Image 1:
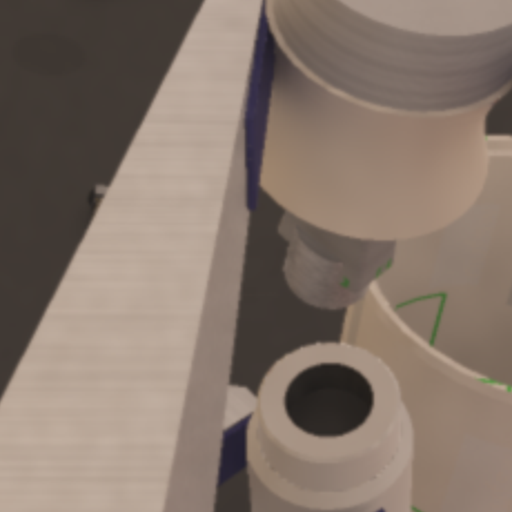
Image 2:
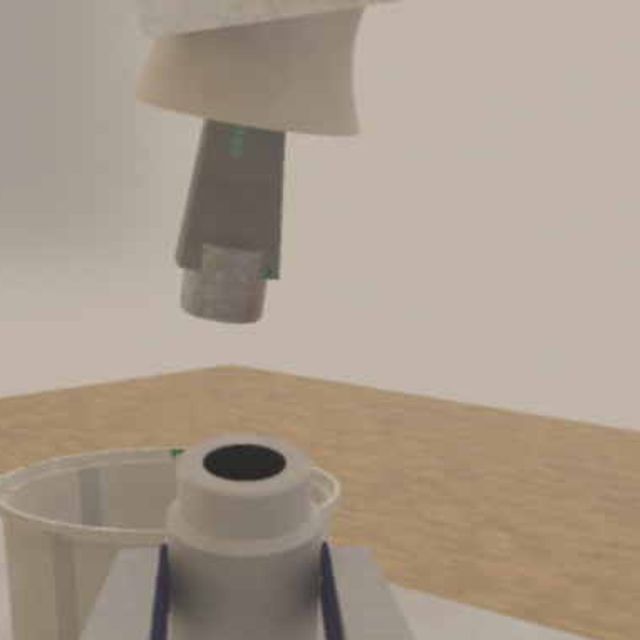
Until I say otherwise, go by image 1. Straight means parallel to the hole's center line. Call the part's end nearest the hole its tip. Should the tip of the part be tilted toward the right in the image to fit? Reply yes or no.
yes
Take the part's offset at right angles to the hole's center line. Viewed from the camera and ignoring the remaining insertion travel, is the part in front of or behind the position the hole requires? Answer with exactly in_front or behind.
behind
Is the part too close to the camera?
No.
